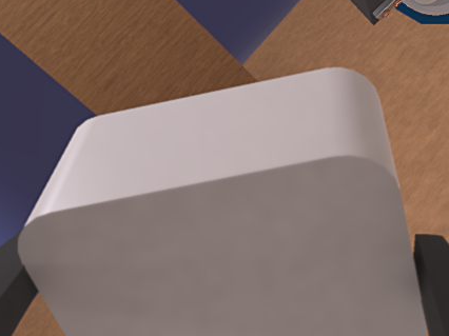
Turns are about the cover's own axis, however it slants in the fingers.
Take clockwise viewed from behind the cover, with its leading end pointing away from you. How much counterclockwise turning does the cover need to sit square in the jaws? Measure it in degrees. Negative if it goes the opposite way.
-14
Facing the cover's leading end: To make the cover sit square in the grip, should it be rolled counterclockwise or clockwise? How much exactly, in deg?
counterclockwise, 14°
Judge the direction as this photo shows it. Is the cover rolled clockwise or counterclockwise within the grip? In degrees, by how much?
counterclockwise, 14°
